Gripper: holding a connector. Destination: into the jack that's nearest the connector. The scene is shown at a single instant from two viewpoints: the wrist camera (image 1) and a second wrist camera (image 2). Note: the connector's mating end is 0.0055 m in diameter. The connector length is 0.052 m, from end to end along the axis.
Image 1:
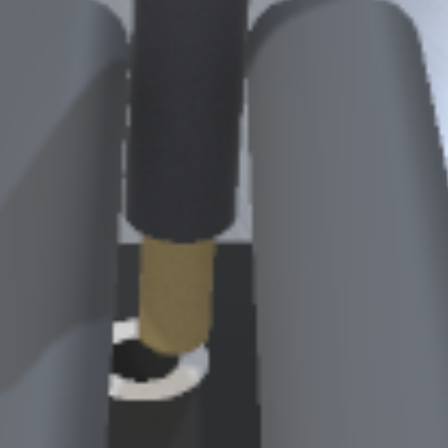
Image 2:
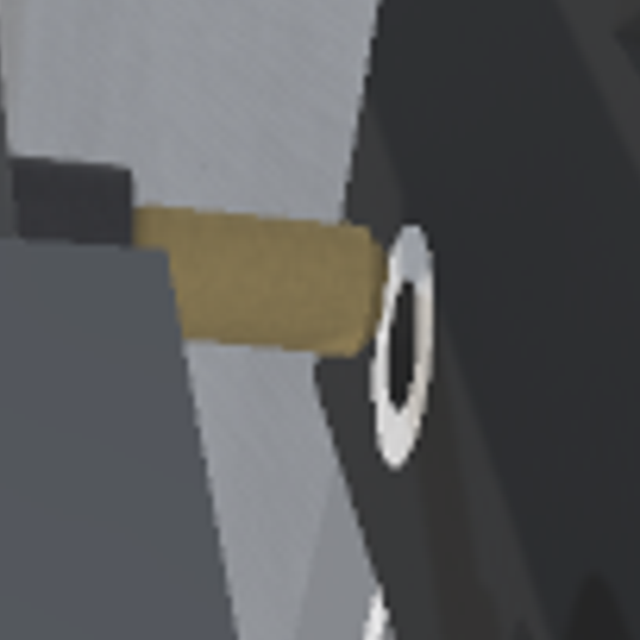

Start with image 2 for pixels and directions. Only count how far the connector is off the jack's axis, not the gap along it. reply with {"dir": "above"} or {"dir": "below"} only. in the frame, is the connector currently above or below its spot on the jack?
{"dir": "above"}
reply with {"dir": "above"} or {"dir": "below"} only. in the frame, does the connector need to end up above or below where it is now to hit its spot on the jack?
{"dir": "below"}
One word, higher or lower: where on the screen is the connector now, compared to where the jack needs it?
higher
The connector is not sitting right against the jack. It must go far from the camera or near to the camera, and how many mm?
Far from the camera, by 1.0 mm.
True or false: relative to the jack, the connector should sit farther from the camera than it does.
True
